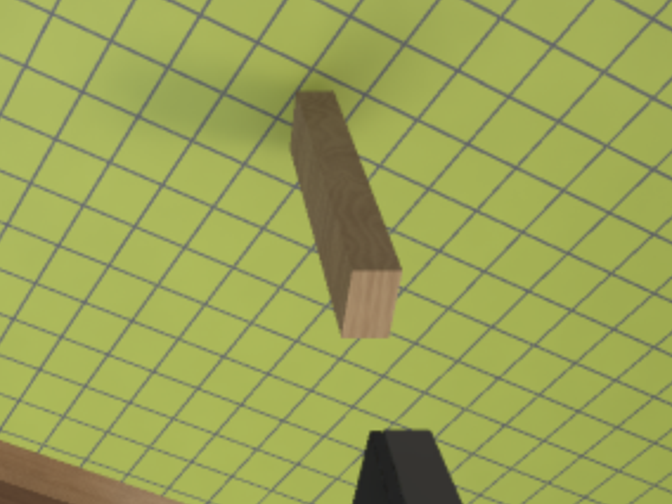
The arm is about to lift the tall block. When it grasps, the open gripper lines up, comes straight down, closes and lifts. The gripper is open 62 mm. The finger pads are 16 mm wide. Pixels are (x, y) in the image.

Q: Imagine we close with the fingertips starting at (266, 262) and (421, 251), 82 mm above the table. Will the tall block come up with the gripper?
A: Yes
